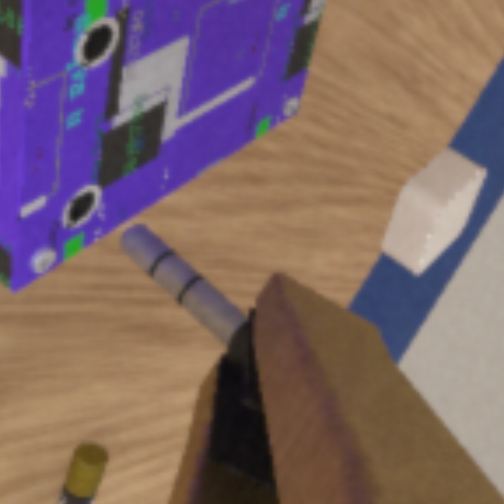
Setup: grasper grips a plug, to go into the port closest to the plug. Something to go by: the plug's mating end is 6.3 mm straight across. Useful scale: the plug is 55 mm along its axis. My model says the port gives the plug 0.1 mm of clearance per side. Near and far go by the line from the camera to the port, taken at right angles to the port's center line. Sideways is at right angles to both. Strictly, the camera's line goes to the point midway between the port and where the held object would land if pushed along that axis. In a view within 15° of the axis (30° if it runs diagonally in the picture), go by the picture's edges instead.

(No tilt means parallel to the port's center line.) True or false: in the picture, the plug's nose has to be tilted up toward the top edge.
False

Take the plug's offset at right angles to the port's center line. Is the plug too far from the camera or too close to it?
Too far from the camera, by 9.3 mm.
